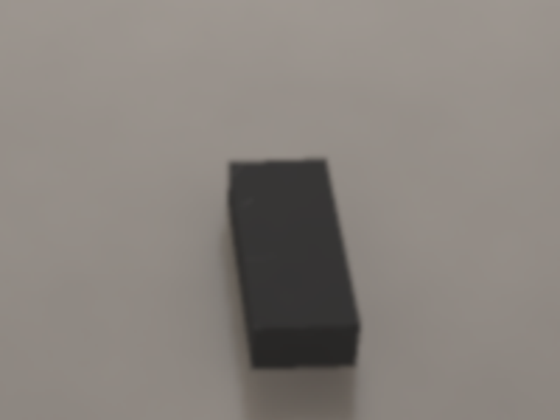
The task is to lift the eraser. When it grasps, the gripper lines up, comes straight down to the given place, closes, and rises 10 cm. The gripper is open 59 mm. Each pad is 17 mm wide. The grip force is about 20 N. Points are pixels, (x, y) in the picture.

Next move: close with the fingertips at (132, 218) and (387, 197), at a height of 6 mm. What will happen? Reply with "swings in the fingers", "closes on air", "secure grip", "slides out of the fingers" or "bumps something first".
secure grip
